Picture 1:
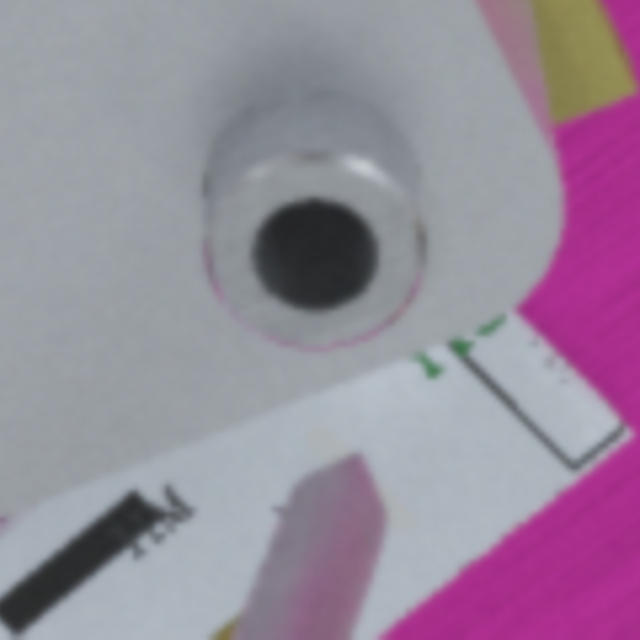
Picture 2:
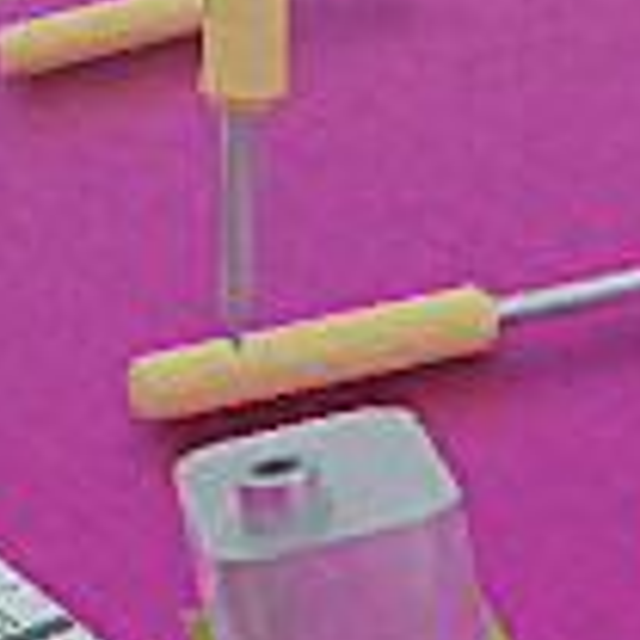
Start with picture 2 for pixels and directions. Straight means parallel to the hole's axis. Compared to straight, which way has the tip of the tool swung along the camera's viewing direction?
Toward the camera
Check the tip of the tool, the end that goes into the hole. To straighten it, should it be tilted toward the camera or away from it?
Away from it
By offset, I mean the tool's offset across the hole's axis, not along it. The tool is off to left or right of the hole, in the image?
Left
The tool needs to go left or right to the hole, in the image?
Right
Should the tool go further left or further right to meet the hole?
right
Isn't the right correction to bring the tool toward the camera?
No
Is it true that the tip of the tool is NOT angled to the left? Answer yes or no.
no
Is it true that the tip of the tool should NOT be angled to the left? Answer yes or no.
yes
